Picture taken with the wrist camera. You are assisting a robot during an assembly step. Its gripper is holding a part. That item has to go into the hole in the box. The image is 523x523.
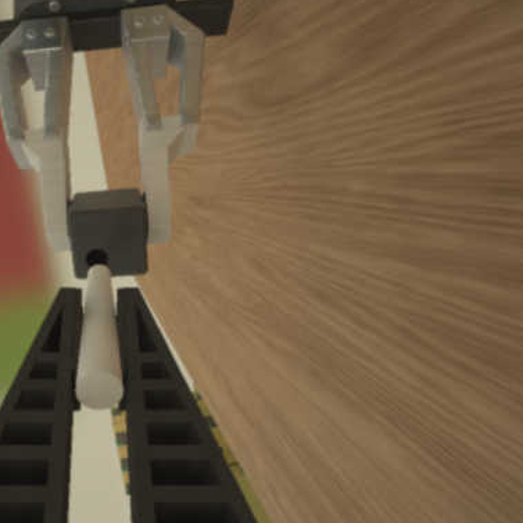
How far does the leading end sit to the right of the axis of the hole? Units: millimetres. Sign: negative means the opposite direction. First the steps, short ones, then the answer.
Leading end at x=99, y=275, hole at x=97, y=259
Gap along the axis ≈ 9.7 mm
Pushed straight in, it lands at x=100, y=264
Its miss has a component of 3.1 px right
Scale that way ≈ 2.61 px/mm
Offset = 3.1 / 2.61 = 1.2 mm
Answer: 1.2
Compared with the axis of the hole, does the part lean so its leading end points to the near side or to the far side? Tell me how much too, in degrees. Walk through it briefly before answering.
Leading end at x=99, y=275
50 mm back along its center line: x=99, y=349
If it were straight, that would be at x=95, y=352
The difference has a component of 2.9 px to the near side
At about 3.19 px/mm, that's 2.9 / 3.19 = 0.9 mm
Its rear end leans asin(0.9 / 50) = 1° that way, so its leading end points to the far side
Answer: 1° to the far side
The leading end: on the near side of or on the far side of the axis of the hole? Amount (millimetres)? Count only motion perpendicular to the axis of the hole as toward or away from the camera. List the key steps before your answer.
Leading end at x=99, y=275, hole at x=97, y=259
Gap along the axis ≈ 9.7 mm
Pushed straight in, it lands at x=100, y=264
Its miss has a component of 4.9 px to the far side
Scale that way ≈ 2.42 px/mm
Offset = 4.9 / 2.42 = 2.0 mm
Answer: 2.0 mm to the far side
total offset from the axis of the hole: 2.3 mm
